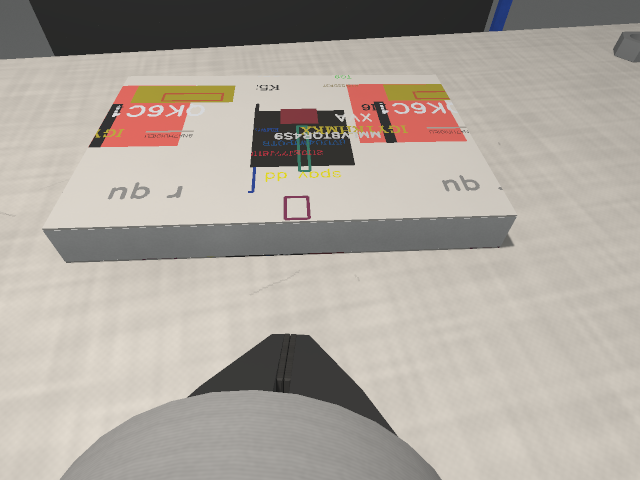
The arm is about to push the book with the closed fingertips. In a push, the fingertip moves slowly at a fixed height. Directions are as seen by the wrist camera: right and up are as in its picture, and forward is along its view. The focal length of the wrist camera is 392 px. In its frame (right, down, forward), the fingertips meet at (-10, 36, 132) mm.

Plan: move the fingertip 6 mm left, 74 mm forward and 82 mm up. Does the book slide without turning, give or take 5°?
Yes.

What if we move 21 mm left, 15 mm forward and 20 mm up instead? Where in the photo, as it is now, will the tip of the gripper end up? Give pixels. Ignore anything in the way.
(238, 284)

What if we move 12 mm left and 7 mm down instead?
(254, 367)
